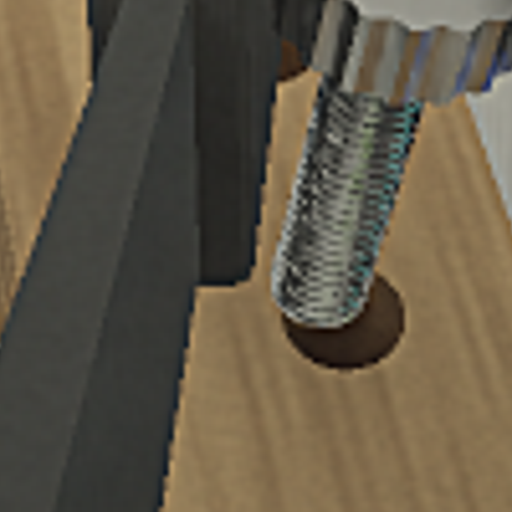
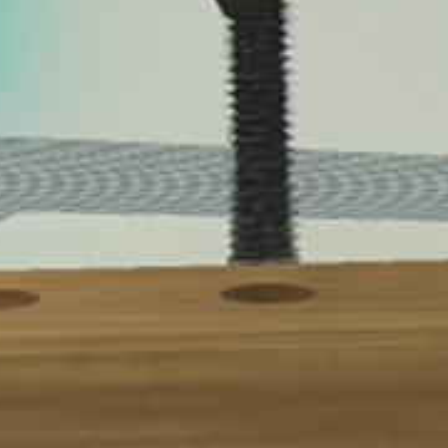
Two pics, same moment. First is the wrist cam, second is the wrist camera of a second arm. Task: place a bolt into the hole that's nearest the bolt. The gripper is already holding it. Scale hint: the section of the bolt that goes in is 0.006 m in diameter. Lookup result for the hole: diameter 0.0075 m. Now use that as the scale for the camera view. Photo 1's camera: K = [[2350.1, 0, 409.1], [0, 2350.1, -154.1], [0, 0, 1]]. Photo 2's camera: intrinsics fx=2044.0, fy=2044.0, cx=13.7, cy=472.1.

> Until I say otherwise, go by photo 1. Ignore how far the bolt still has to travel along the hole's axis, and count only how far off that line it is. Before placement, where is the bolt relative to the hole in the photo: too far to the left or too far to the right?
It's too far to the left.
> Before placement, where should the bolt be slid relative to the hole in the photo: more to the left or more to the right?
It should be slid more to the right.
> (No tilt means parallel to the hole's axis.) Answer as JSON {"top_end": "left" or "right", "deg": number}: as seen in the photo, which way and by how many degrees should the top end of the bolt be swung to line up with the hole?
{"top_end": "left", "deg": 5.3}
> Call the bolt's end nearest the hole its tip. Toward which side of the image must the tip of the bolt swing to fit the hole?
Right
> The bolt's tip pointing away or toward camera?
toward
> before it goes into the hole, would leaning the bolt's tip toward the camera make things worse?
yes
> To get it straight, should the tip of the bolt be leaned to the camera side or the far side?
Lean it 3.3° to the far side.
